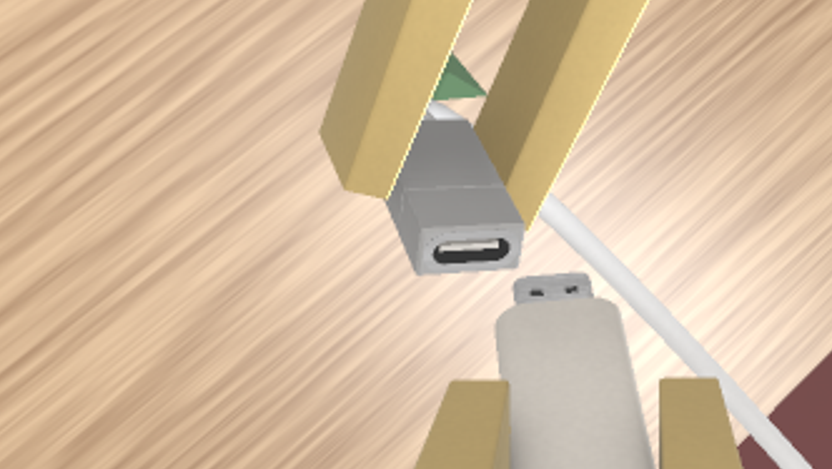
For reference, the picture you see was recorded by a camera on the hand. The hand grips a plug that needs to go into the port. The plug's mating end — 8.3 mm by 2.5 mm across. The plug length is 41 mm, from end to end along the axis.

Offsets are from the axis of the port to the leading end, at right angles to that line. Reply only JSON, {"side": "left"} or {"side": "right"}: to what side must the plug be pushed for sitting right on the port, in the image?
{"side": "left"}

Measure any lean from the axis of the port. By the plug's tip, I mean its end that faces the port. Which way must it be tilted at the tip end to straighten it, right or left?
left

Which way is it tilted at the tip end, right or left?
right

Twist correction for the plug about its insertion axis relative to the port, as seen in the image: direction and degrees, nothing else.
clockwise 11°

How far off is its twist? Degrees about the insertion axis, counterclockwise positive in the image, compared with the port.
+11

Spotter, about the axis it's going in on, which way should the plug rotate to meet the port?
Clockwise

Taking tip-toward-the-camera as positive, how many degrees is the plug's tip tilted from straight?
-6 degrees
